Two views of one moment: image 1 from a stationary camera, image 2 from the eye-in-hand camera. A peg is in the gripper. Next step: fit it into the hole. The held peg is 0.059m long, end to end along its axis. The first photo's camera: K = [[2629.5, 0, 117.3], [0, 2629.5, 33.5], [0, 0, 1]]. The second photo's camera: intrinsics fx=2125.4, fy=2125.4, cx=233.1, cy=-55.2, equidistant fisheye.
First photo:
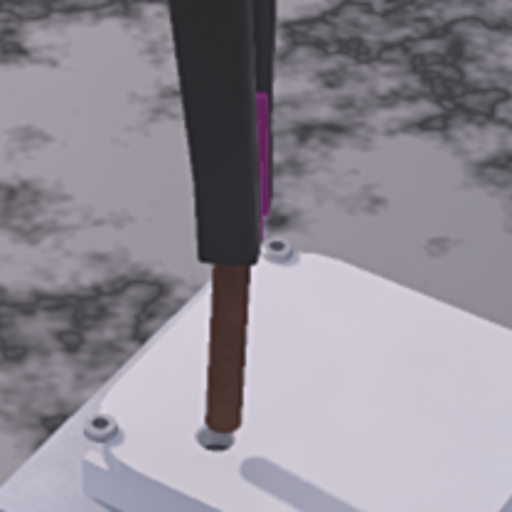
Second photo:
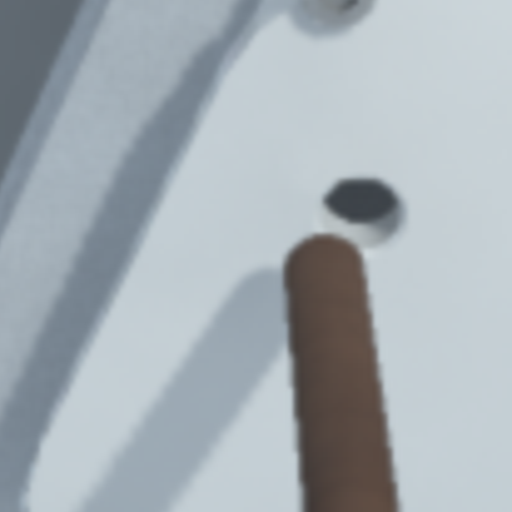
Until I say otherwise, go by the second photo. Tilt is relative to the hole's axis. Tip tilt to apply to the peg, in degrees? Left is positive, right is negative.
-4°
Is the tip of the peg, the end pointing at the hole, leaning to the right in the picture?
No
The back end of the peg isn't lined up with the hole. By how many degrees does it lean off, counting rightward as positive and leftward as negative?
+4°
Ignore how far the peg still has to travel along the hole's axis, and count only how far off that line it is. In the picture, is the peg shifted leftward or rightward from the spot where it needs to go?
It's shifted leftward.
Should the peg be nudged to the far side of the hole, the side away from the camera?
No
